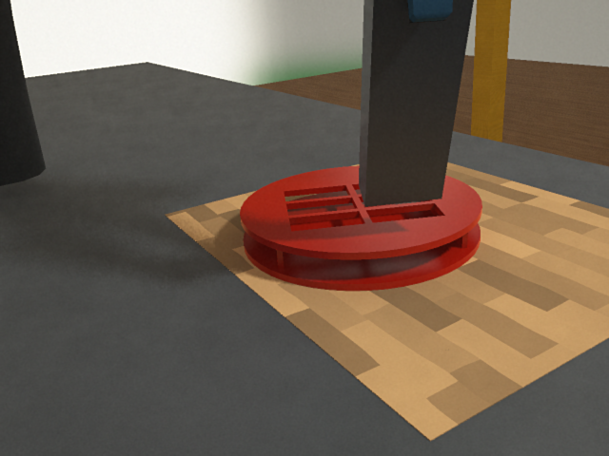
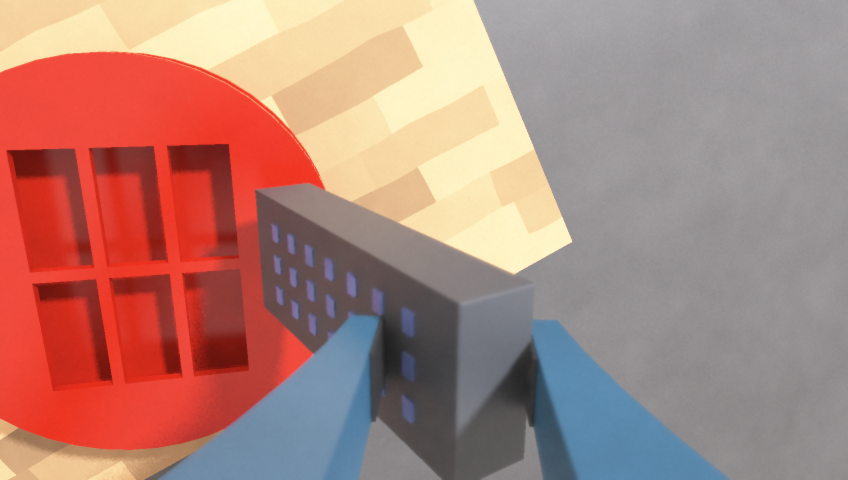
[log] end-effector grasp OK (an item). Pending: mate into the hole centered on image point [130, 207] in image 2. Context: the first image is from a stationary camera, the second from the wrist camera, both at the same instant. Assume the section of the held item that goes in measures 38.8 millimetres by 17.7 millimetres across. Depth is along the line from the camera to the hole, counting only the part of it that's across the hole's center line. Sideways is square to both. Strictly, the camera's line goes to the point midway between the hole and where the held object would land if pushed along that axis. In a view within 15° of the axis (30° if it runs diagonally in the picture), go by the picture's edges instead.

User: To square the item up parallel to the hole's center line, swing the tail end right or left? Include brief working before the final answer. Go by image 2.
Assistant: Tip at [285, 244]
50 mm back along its center line: [358, 294]
If it were straight, that would be at [289, 303]
The difference has a component of 62.3 px right
At about 3.88 px/mm, that's 62.3 / 3.88 = 16.1 mm
Its tail end leans asin(16.1 / 50) = 19° that way, so its tip points left
So: left
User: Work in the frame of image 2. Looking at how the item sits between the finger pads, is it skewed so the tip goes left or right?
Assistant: left
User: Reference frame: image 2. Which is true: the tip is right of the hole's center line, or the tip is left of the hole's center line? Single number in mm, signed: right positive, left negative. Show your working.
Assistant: Tip at [285, 244], hole at [130, 207]
Gap along the axis ≈ 22.6 mm
Pushed straight in, it lands at [284, 226]
Its miss has a component of 151.1 px right
Scale that way ≈ 3.04 px/mm
Offset = 151.1 / 3.04 = 49.7 mm
So: 49.7
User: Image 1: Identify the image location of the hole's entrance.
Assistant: [394, 198]
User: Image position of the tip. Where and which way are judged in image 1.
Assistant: [399, 192]
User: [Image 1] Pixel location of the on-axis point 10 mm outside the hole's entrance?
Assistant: [394, 183]
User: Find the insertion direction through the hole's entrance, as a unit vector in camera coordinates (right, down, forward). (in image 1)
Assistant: [0.07, 0.92, 0.39]
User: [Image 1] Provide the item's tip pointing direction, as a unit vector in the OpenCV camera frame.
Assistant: [0.03, 0.72, 0.69]
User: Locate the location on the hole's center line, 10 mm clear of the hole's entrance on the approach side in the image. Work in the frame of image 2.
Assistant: [123, 215]
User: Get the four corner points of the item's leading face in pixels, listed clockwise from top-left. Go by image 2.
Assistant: [254, 189], [308, 182], [314, 294], [263, 305]
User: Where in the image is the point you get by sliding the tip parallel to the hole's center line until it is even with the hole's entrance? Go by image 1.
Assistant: [399, 232]
